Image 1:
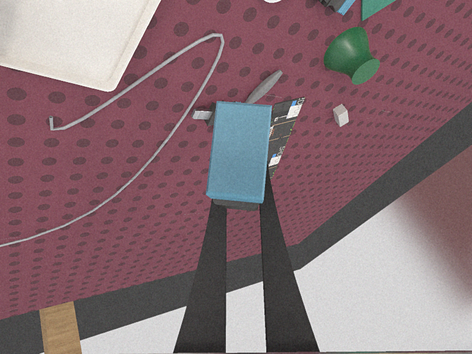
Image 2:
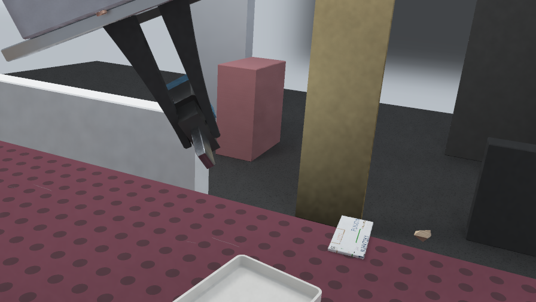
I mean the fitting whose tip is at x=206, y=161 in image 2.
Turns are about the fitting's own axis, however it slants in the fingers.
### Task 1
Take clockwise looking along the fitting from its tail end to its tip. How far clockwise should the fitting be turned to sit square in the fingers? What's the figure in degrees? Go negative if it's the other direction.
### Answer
-7
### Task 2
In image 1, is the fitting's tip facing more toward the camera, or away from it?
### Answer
away
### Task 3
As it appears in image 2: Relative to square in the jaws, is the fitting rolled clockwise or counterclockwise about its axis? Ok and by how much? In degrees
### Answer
7° counterclockwise
